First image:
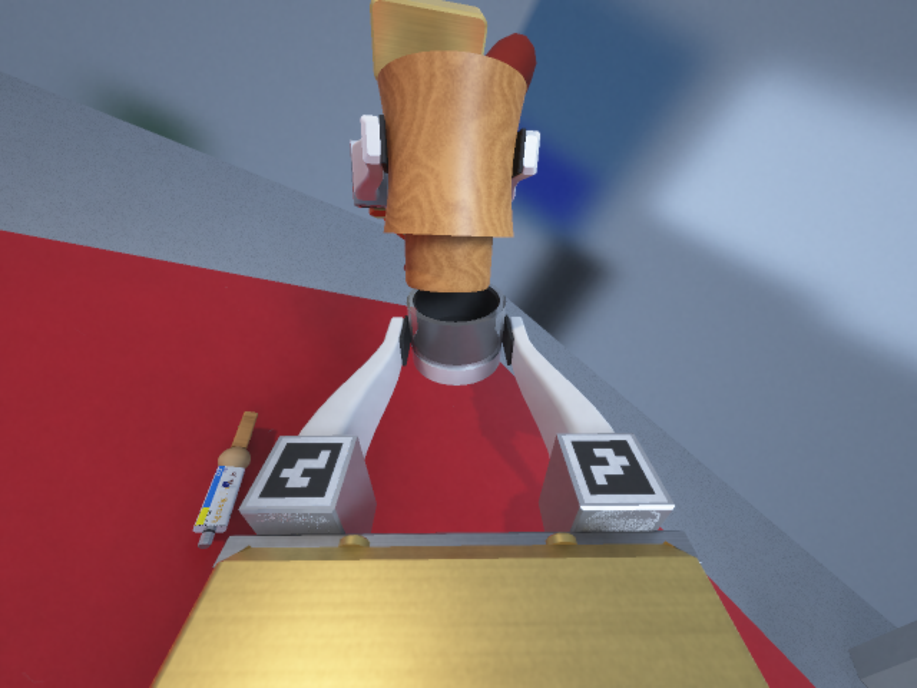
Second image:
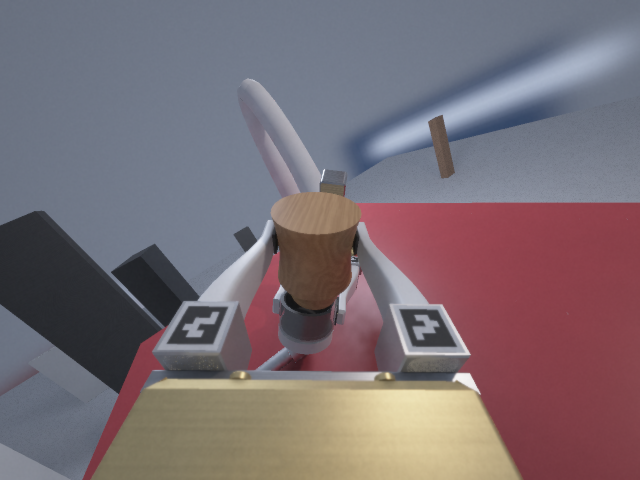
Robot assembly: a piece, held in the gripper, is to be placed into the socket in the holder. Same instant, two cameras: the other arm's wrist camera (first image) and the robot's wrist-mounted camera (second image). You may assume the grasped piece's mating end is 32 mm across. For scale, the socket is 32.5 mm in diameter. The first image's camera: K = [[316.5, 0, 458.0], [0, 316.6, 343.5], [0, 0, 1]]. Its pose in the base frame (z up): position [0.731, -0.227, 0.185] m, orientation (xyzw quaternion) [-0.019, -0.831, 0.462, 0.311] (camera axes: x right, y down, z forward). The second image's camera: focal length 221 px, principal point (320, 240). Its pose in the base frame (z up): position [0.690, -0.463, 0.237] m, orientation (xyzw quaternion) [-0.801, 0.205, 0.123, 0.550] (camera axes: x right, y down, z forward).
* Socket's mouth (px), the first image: (456, 298)
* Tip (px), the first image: (447, 285)
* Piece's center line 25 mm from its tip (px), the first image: (449, 215)
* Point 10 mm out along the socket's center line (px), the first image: (456, 274)
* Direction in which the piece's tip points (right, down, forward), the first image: [-0.03, 0.94, 0.33]
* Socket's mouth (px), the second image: (309, 298)
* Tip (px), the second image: (314, 291)
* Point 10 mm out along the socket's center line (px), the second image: (310, 285)
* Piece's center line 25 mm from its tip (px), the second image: (315, 263)
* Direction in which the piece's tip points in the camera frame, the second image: [-0.03, 0.82, 0.57]
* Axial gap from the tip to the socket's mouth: 6 mm
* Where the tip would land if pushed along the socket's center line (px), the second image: (313, 298)
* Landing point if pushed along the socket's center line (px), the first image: (448, 298)

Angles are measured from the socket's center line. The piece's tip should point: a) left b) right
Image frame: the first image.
b

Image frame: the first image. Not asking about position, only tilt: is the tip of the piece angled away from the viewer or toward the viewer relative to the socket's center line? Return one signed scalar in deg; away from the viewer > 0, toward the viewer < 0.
-18

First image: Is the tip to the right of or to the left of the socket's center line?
Left

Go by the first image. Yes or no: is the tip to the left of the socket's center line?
Yes

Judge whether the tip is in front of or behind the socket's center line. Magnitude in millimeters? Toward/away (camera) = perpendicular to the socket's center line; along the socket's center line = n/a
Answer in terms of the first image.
0 mm
